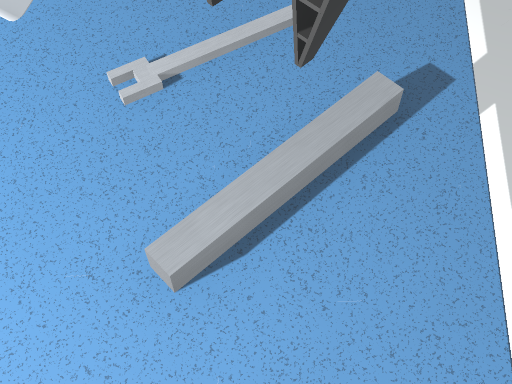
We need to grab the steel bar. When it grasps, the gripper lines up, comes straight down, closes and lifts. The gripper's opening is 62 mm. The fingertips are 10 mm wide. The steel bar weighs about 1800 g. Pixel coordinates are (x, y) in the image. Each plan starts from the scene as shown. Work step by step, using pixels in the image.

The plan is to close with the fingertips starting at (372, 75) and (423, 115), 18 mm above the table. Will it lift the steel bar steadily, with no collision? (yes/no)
Way in: clear.
The fingers overlap it by 12 mm from their tips.
Width at the pads: 30 mm
Once gripped, the pads press on it head-on.
Weight: about 1800 g
Center of mass: (284, 172), 130 mm horizontally from the middle of where it's gripped
That's more twist than the pads can resist.
Answer: no

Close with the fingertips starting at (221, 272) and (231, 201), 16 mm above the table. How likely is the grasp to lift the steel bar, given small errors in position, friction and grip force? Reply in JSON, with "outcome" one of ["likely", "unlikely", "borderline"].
Way in: a finger hits the steel bar at (237, 189).
Answer: {"outcome": "unlikely"}
